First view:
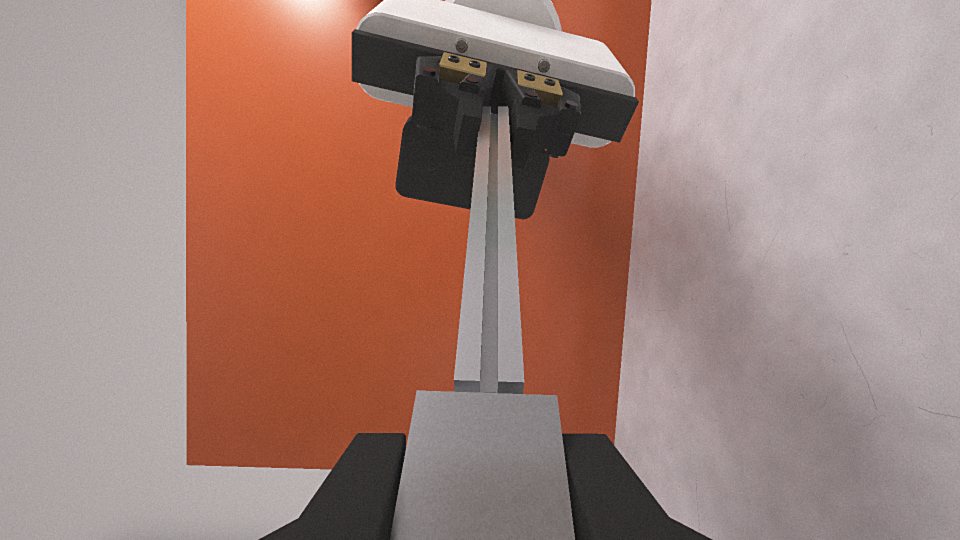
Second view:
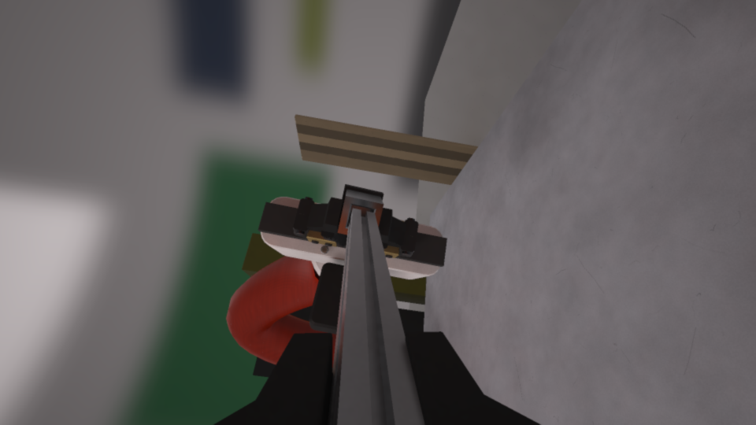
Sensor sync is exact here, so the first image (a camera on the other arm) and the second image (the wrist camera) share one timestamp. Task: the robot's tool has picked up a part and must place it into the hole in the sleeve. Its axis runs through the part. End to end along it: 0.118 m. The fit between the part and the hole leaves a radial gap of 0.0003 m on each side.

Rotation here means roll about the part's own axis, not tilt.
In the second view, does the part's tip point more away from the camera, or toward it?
away
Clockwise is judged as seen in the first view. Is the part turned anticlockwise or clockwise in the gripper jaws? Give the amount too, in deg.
anticlockwise, 12°
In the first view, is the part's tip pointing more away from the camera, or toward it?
toward
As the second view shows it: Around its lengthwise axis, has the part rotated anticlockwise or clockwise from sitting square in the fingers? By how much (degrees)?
clockwise, 12°
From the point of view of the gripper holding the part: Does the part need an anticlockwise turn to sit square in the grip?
yes
